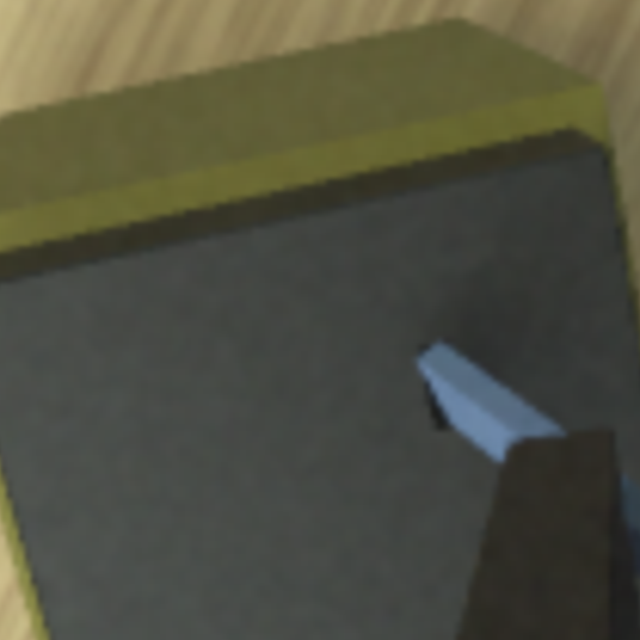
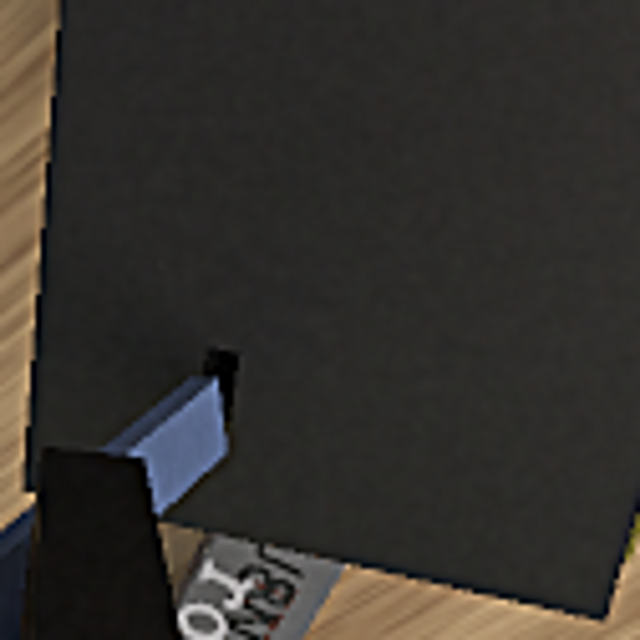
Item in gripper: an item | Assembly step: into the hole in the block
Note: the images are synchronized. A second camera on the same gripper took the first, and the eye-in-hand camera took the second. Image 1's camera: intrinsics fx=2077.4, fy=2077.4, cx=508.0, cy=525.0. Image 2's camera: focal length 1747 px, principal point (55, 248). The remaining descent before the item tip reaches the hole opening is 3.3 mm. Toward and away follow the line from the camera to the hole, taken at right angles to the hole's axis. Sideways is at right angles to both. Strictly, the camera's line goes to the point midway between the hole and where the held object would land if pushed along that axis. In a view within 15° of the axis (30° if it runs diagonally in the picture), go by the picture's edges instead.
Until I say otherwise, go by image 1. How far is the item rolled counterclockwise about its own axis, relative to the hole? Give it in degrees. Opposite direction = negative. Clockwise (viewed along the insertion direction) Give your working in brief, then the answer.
Across its tip, its midline runs from (432, 390) to (457, 373)
Matched to the hole, that would run from (431, 386) to (458, 377)
So it's rolled about 17° counterclockwise
Final answer: 17
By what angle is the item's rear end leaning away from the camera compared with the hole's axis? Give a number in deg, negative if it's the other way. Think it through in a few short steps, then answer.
Tip at (445, 381)
30 mm back along its center line: (593, 495)
If it were straight, that would be at (493, 470)
The difference has a component of 75.9 px away from the camera
At about 12.02 px/mm, that's 75.9 / 12.02 = 6.3 mm
Its rear end leans asin(6.3 / 30) = 12° that way, so its tip points towards the camera
Final answer: 12
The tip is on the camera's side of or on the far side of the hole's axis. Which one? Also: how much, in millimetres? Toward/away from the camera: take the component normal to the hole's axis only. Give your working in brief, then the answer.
Image 1: tip at (445, 381), hole at (443, 386)
Image 2: tip at (210, 413), hole at (218, 384)
Let g be the gap along the axis, d the offset away from image 1's camera, and s the offset to the right in image 1
s ≈ 0.3 mm
In image 1 it looks -0.3 mm out along the axis: 0.26 g + 0.96 d = -0.3
In image 2 it looks 2.9 mm out along the axis: 0.56 g - 0.75 d + 0.36 s = 2.9
Solving: g = 3.4 mm, d = -1.2 mm
Final answer: camera's side, 1.2 mm
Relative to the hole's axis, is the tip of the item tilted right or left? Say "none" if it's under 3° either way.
left
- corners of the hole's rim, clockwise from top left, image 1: (417, 348), (452, 340), (469, 423), (434, 431)
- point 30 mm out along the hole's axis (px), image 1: (491, 473)
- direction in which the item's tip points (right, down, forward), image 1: [-0.42, -0.36, 0.83]
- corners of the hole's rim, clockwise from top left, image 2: (206, 346), (240, 353), (229, 422), (196, 415)
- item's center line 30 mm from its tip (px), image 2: (63, 540)
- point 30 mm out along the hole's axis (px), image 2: (152, 574)
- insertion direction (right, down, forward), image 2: [0.26, -0.46, 0.85]
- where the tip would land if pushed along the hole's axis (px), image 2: (217, 395)
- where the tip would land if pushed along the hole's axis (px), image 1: (440, 373)
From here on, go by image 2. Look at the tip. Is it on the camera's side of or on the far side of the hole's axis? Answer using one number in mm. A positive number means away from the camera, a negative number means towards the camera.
1.2
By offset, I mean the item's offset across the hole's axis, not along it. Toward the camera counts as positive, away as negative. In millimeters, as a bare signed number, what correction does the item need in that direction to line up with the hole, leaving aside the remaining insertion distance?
1.2
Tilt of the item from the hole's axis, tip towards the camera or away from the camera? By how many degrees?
away, 6°
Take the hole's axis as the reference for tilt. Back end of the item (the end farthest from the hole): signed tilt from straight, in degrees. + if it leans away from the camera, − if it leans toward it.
-6°
